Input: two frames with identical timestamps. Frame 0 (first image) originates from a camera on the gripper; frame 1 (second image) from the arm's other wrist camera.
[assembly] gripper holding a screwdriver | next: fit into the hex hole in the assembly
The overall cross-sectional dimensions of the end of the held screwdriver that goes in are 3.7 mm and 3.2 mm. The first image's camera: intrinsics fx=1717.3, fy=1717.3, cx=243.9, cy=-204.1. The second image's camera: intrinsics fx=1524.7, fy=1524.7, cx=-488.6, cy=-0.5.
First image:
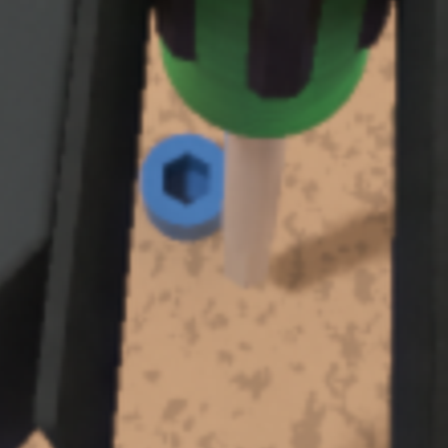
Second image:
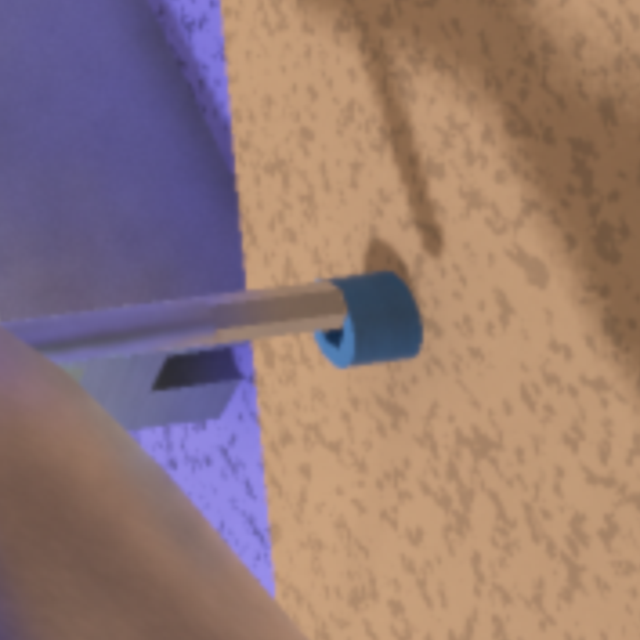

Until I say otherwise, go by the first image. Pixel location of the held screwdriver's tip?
x=245, y=265
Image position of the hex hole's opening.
x=186, y=178
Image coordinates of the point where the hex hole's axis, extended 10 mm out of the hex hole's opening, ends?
x=185, y=142
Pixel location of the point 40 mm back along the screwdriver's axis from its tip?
x=261, y=77
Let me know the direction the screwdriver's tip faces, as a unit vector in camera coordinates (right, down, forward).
[-0.02, 0.49, 0.87]
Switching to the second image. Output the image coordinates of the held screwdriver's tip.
x=337, y=303
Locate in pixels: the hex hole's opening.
x=330, y=323
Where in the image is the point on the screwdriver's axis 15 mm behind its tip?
x=139, y=329
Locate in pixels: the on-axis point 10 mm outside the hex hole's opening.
x=208, y=341
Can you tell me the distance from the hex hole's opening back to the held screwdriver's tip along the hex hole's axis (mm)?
2.9 mm
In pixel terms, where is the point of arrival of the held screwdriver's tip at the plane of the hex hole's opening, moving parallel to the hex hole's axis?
x=374, y=298
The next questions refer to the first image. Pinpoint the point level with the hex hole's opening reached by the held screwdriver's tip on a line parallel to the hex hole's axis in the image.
x=245, y=273
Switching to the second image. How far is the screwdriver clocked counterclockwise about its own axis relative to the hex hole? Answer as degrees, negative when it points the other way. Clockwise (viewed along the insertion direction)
-3
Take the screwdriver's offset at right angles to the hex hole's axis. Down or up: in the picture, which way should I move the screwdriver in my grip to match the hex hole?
down
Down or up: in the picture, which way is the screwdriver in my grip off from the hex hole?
up
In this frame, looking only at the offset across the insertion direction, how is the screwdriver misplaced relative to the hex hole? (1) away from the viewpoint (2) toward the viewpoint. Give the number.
2
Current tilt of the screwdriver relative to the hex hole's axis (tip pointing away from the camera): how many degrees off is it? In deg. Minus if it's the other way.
-2
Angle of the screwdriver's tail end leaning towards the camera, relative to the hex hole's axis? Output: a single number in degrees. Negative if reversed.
-2
